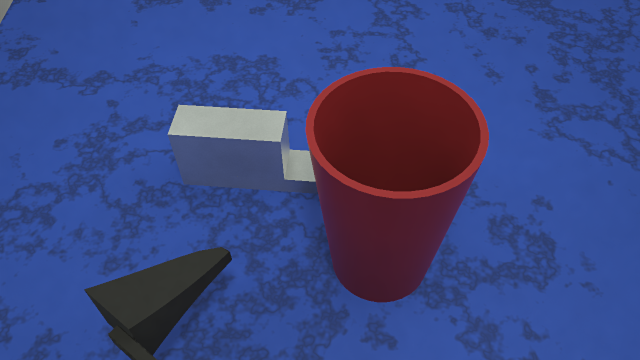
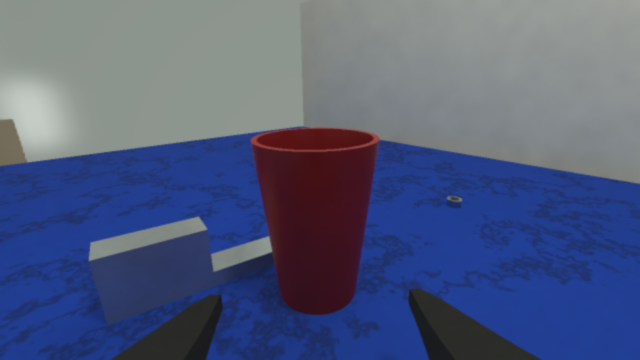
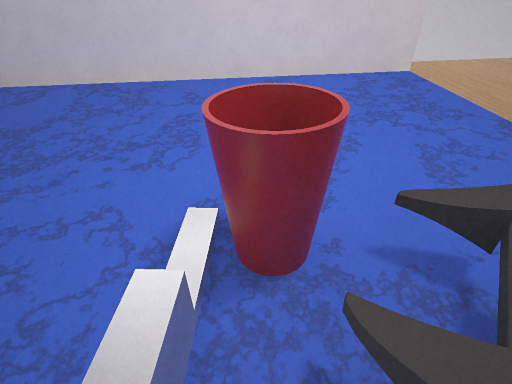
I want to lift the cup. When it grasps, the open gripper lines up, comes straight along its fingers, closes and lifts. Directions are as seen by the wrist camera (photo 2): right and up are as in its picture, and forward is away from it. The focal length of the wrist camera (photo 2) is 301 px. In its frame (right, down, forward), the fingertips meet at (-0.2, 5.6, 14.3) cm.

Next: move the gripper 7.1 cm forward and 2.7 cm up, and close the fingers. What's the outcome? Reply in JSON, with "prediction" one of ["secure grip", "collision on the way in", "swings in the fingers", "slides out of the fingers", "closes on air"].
{"prediction": "secure grip"}

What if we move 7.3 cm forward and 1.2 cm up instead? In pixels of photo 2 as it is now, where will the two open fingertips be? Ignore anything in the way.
(255, 243) and (379, 240)

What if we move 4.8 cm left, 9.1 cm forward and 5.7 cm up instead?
(198, 179) and (313, 177)

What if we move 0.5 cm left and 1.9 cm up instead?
(211, 261) and (398, 256)

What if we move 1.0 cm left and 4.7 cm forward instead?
(230, 270) and (371, 266)

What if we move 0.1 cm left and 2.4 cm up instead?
(220, 250) and (407, 245)

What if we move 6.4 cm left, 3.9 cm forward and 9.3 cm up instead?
(138, 120) and (285, 118)
